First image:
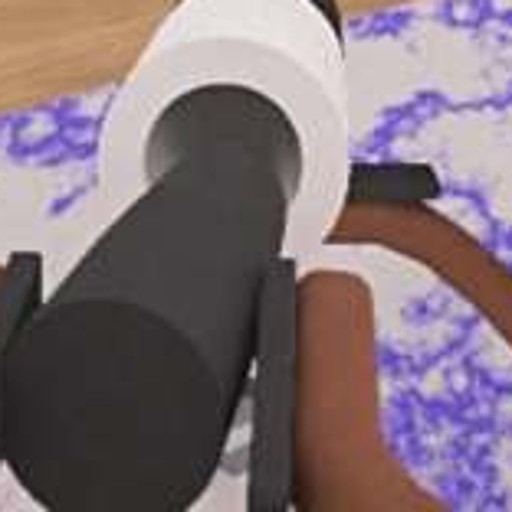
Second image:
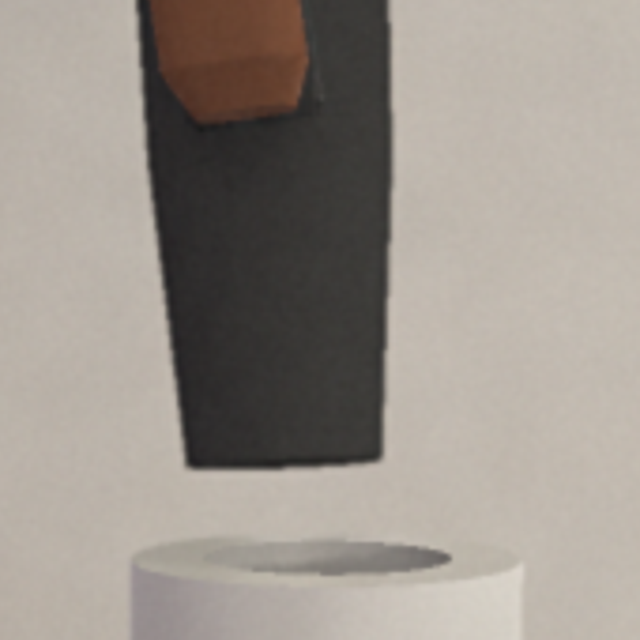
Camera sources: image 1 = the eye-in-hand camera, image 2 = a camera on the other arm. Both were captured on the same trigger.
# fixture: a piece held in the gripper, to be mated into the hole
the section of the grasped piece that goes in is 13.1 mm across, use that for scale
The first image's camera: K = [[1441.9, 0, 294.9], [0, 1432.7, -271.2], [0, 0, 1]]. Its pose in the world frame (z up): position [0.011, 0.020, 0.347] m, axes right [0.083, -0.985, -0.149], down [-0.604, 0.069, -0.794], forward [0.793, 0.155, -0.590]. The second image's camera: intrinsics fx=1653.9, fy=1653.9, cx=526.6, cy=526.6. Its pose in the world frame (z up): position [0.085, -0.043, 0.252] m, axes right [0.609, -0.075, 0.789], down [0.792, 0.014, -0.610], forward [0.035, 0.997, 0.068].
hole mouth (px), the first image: (222, 162)
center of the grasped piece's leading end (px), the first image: (222, 209)
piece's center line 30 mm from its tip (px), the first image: (117, 398)
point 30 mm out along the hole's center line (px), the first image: (187, 295)
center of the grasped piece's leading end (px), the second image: (285, 464)
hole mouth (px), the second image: (329, 556)
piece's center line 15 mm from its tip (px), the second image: (272, 184)
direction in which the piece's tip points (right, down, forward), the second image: [0.05, 1.00, -0.01]
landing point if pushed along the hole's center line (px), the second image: (284, 556)
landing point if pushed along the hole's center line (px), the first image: (227, 191)

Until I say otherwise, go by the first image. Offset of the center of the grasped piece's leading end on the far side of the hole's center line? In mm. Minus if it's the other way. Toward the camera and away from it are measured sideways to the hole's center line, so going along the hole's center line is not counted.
2

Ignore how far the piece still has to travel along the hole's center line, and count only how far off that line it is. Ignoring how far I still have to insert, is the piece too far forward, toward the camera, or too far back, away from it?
It's too far back.

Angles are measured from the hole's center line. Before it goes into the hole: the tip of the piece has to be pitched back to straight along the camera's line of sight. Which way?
Away from the lens

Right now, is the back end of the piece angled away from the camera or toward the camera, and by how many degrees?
Away from the camera, 6 degrees

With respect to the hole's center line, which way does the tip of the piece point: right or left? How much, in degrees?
right, 6°

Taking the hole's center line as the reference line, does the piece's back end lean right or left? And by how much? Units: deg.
left, 6°

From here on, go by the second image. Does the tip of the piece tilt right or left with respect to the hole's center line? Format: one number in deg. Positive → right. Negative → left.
3

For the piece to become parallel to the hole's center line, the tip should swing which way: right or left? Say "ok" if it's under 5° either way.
ok
